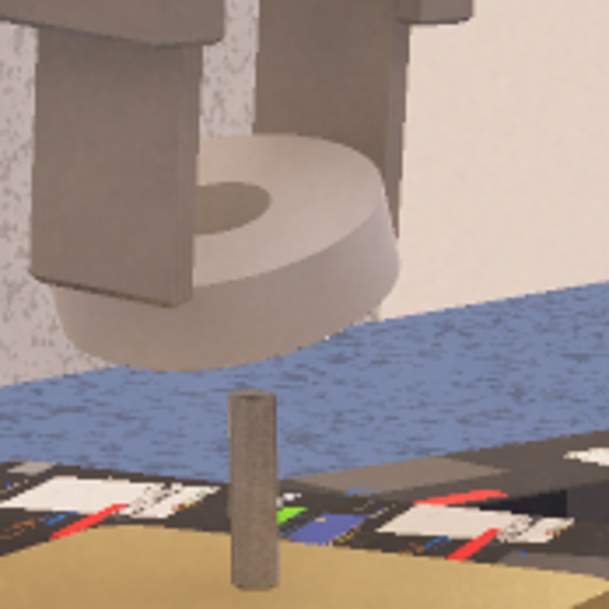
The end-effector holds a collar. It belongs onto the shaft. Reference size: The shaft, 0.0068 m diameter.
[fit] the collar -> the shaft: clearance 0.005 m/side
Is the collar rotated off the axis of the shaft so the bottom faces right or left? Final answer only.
Right
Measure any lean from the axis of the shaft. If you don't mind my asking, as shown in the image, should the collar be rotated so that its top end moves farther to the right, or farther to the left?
Its top end should move 11° farther to the right.
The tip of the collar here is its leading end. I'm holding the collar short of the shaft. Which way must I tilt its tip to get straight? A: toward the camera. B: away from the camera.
A
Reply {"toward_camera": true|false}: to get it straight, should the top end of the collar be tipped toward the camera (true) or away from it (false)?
{"toward_camera": false}
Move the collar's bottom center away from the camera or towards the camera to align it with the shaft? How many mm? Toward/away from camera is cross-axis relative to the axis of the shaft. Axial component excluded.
Can't tell exactly from this view: probably between 7.0 mm towards and 6.0 mm away. A closer look or another angle would help.
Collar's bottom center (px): (232, 290)
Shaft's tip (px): (251, 392)
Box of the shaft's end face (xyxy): [231, 389, 272, 396]
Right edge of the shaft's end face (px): (272, 392)
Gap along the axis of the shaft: 14.4 mm
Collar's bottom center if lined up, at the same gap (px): (249, 295)
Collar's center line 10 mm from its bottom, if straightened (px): (230, 222)
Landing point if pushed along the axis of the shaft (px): (234, 387)
